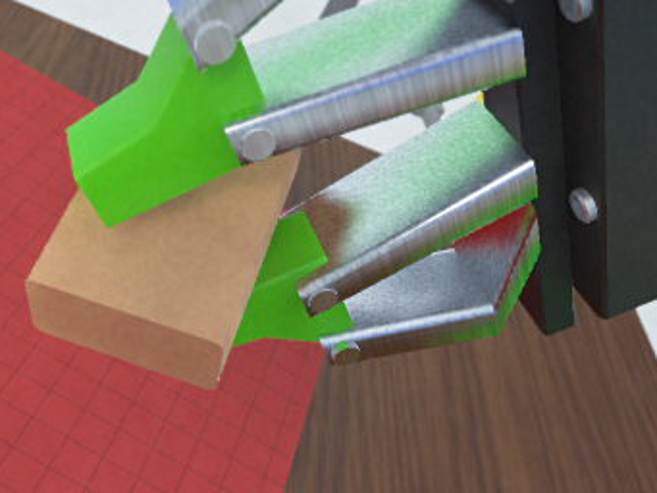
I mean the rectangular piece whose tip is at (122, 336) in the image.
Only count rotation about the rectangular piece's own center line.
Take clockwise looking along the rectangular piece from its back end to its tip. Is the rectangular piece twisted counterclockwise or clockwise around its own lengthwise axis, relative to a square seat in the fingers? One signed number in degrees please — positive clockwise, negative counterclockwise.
-27
